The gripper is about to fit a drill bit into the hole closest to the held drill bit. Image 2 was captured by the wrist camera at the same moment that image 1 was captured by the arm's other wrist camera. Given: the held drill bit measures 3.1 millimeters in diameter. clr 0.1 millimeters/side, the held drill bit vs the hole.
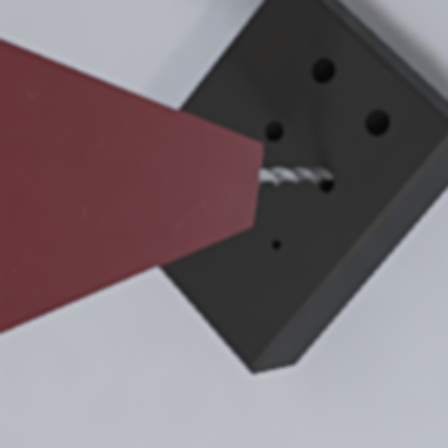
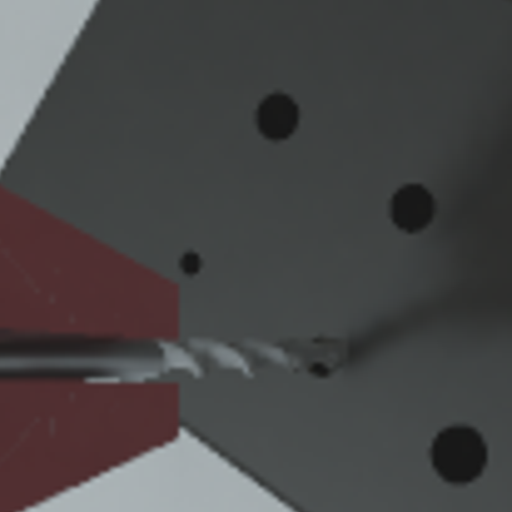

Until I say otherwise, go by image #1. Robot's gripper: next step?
Tilt the drill bit's back end 5° toward the top of the picture, pivoting on its leading end. Shift the drill bit 2.0 mm toward the bottom of the picture. Then slide it straight in.

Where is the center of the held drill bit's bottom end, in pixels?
(326, 174)

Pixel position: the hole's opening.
(326, 184)

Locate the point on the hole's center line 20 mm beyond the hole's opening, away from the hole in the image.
(276, 178)

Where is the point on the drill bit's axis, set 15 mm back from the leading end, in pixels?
(292, 175)

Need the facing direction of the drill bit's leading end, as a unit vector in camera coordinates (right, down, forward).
[0.32, -0.01, 0.95]

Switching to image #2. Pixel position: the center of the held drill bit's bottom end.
(340, 355)

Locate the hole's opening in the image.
(321, 356)

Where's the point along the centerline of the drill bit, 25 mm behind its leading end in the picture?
(197, 358)

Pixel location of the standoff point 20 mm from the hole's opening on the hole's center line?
(225, 351)

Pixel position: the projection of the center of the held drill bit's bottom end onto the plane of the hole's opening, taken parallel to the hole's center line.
(341, 355)

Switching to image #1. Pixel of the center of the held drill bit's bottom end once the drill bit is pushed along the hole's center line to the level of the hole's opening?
(327, 174)

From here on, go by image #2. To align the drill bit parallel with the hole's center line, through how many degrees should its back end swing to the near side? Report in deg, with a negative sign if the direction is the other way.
+4

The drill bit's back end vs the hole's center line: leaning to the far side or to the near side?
far side
